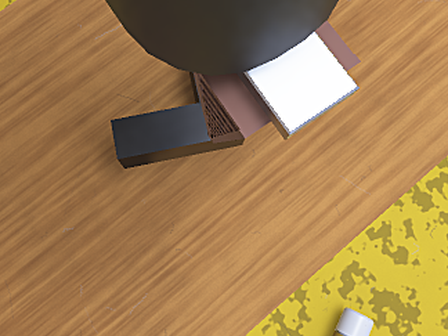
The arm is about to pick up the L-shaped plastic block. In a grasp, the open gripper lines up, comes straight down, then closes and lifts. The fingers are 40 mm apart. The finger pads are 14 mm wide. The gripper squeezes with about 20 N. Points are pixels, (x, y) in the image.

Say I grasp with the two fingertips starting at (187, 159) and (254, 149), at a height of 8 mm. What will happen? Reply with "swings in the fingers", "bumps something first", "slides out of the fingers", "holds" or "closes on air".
bumps something first
